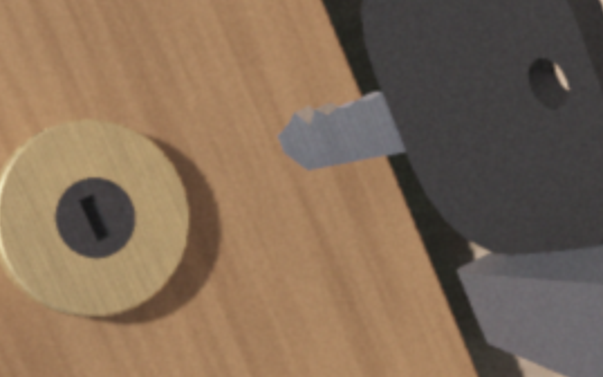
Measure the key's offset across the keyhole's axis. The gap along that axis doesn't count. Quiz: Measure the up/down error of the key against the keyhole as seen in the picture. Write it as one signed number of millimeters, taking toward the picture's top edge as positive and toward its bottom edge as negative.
+4 mm
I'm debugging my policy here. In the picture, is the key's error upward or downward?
Upward
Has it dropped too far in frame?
No
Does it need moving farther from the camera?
Yes.
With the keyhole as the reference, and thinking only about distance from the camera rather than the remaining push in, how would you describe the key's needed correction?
Further from the camera
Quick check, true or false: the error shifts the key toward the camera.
True
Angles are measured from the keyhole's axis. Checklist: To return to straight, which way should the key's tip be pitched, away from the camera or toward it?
The tip should be pitched 6° away from the camera.
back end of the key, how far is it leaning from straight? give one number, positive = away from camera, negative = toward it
+6°
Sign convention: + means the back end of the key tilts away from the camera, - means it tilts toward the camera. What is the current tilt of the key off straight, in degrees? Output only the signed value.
+6
